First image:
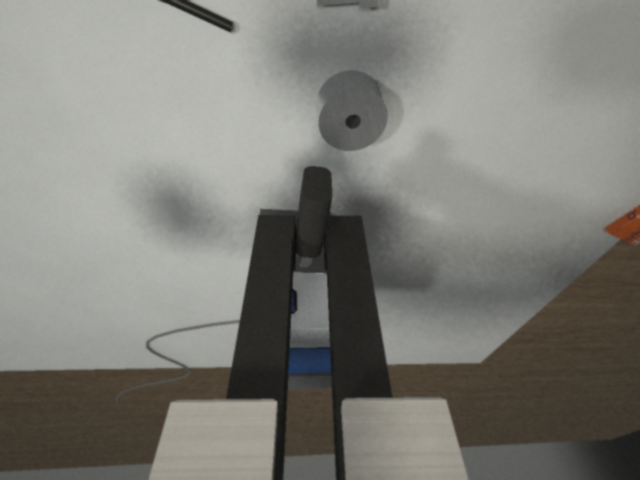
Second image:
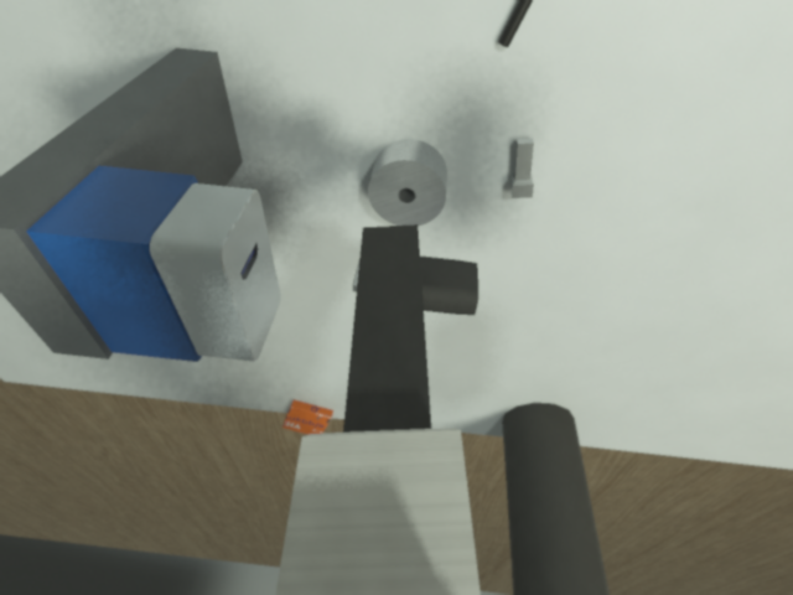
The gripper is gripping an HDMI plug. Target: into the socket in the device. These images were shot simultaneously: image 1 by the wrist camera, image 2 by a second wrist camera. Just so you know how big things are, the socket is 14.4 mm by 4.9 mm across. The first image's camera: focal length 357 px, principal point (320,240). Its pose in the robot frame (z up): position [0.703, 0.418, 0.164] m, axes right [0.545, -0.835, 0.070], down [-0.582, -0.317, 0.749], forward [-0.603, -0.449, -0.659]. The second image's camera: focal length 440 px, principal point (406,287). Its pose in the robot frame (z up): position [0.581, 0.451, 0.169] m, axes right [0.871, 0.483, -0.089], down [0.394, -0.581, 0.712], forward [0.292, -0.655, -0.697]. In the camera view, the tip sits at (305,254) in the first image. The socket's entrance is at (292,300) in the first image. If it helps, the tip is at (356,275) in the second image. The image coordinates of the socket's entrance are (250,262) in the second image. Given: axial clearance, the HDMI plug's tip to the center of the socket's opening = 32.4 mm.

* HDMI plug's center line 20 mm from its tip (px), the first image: (311,220)
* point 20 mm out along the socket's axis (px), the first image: (295,276)
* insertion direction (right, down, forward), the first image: [-0.13, 0.66, 0.74]
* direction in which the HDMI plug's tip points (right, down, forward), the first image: [-0.13, 0.66, 0.74]
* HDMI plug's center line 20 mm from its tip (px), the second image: (419,282)
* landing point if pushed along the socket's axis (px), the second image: (254,264)
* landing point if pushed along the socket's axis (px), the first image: (298,296)
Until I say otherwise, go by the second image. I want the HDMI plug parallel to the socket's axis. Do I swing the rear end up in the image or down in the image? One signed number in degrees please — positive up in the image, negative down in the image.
0.0
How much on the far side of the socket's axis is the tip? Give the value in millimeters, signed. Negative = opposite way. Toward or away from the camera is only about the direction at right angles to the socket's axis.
3.9
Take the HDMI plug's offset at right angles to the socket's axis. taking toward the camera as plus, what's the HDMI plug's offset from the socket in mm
-3.9 mm
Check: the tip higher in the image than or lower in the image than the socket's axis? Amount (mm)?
0.6 mm lower
